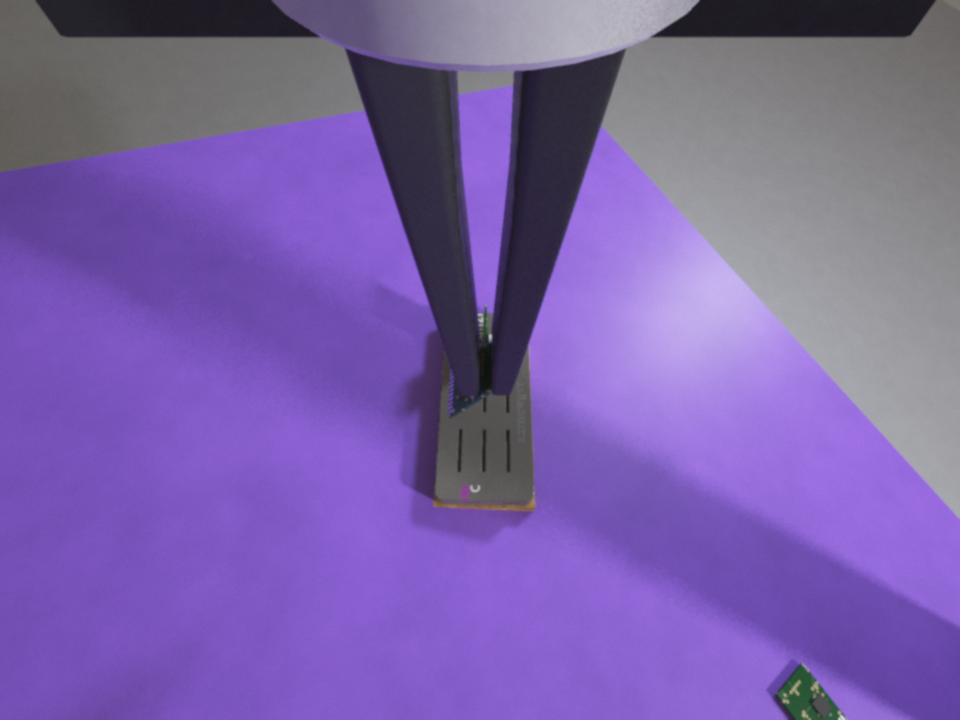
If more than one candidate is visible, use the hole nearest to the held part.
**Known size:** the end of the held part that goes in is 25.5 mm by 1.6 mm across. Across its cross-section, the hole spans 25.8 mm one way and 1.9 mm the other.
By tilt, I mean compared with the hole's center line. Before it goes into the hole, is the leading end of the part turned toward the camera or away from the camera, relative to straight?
away

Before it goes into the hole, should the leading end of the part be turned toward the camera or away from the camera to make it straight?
toward

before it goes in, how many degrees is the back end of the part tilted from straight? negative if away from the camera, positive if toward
+8°

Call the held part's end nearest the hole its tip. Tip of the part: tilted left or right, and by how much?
Left by 31°
